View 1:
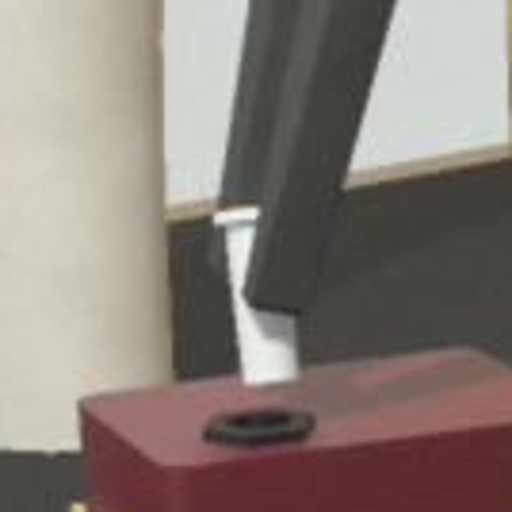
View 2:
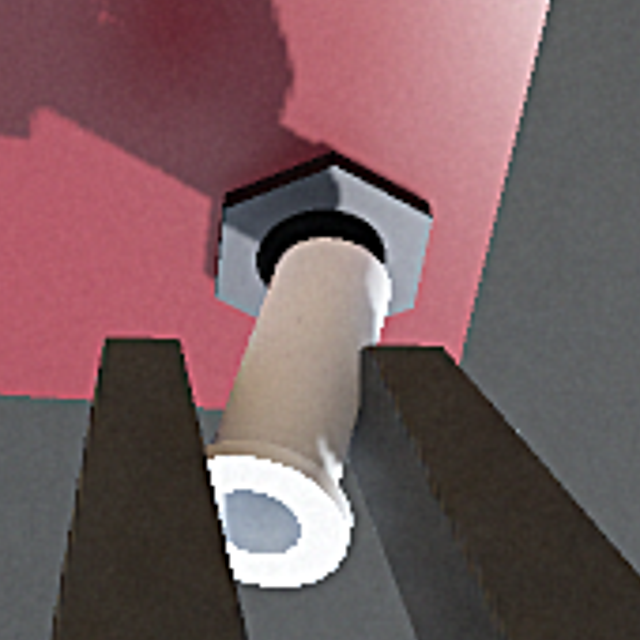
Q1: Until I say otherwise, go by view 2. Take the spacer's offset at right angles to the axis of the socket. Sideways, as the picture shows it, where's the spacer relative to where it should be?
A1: Too far right

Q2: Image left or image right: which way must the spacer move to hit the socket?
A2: Image left

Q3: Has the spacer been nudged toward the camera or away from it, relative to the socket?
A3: Toward it

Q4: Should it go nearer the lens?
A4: No

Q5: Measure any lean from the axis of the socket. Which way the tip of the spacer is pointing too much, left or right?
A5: It points too much to the right.

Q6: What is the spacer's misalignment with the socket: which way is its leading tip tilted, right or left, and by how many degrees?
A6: Right, 14 degrees

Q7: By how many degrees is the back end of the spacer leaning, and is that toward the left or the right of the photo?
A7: 14°, toward the left.
